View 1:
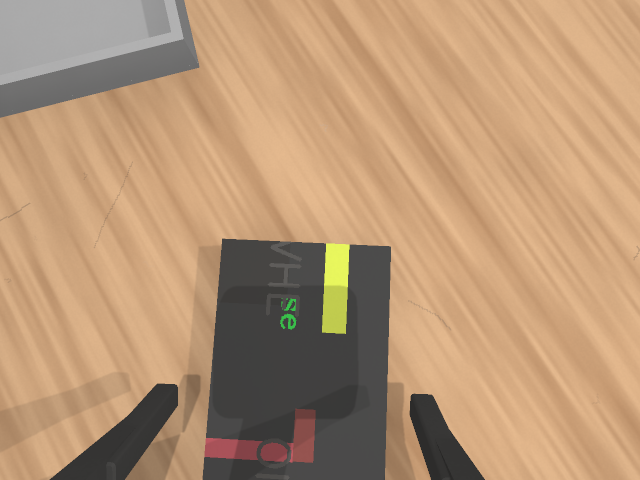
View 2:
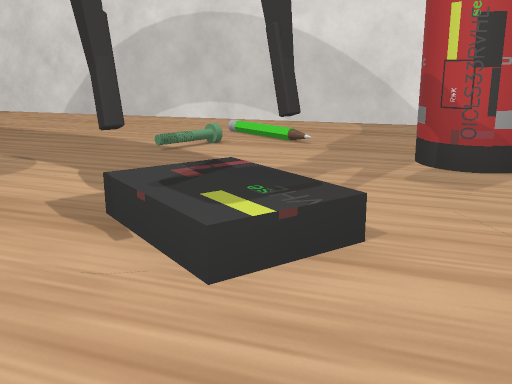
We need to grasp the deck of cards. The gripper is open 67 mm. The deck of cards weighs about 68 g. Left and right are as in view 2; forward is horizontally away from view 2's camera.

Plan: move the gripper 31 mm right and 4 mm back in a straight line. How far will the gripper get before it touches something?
All the way
